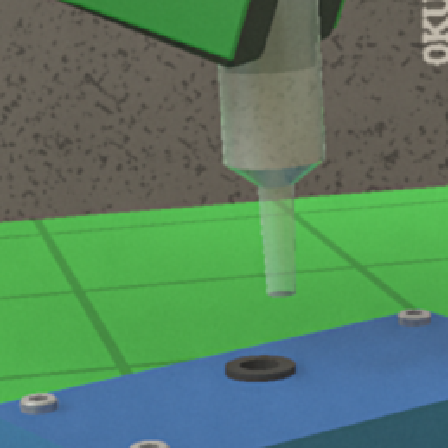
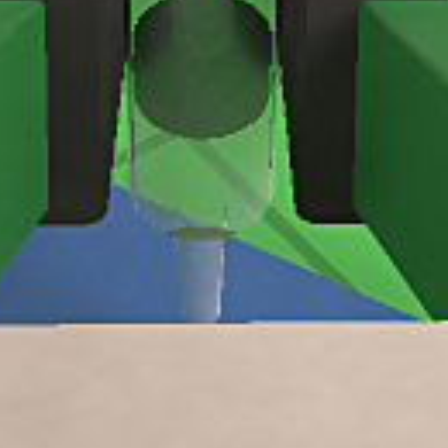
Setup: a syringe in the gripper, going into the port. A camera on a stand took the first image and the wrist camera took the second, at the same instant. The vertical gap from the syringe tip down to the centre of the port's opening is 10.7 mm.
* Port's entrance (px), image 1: (260, 364)
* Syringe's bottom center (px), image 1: (281, 293)
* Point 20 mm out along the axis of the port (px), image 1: (254, 213)
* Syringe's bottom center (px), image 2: (200, 311)
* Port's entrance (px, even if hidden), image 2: (159, 429)
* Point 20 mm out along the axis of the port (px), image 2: (159, 284)
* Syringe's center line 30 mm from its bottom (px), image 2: (202, 75)
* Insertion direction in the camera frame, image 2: [-0.06, 0.81, 0.59]
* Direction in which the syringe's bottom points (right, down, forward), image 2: [-0.05, 0.79, 0.61]
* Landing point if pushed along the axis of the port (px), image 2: (199, 386)
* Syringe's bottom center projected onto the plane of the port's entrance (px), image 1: (284, 375)

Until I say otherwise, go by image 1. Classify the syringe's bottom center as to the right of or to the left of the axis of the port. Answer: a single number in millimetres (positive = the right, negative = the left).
3

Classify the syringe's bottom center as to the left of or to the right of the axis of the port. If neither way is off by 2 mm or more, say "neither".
Right

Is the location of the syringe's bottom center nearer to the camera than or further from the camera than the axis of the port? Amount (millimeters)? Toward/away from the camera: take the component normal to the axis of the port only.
Nearer, 5 mm

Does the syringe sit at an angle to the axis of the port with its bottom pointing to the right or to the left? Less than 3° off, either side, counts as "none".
none

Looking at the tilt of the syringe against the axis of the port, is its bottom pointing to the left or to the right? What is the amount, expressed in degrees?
Right, 1°
